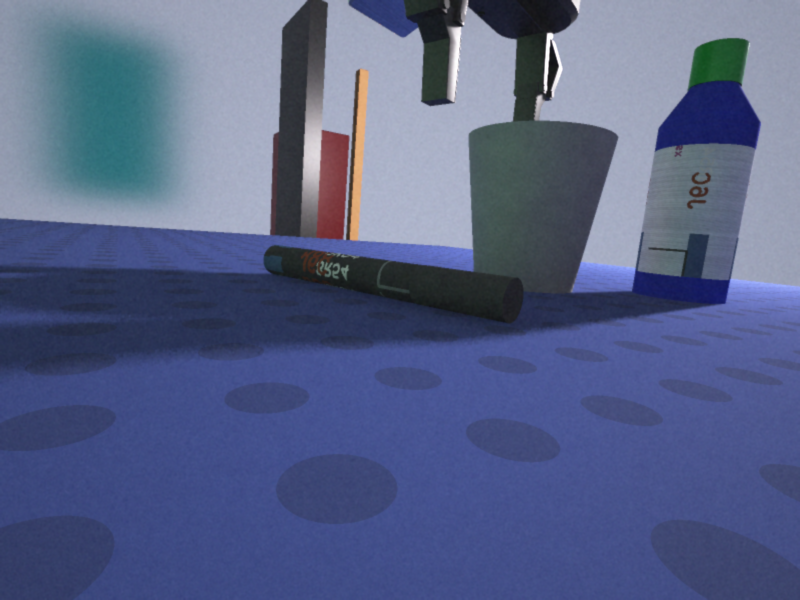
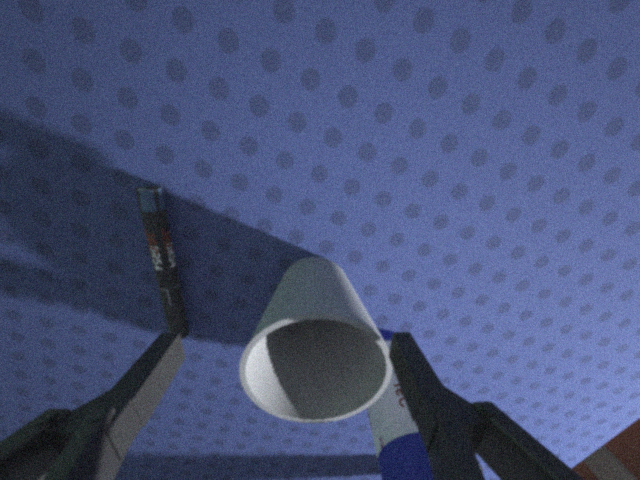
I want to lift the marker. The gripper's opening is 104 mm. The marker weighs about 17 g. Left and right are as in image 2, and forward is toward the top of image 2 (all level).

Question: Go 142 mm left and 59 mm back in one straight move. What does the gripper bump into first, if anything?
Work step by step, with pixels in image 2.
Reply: Path of the gripper's tip: (288, 344) to (47, 429)
Height above the table: 97 mm to 97 mm
Nothing is in the way.
Answer: Nothing
